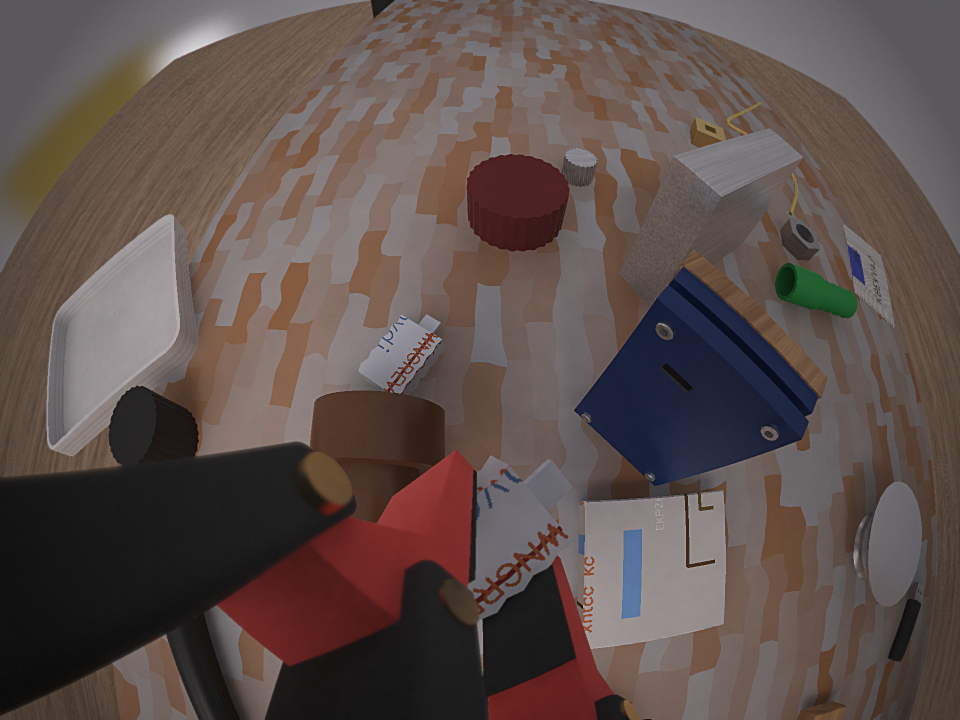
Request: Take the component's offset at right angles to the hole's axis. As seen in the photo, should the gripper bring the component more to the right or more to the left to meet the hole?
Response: It should bring it more to the right.
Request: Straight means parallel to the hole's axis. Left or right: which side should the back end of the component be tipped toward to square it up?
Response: Right
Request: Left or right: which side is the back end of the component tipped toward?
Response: Left
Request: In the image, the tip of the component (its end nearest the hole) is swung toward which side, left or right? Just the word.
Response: right
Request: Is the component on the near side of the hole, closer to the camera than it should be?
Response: Yes
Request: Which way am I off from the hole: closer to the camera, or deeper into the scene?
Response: Closer to the camera.
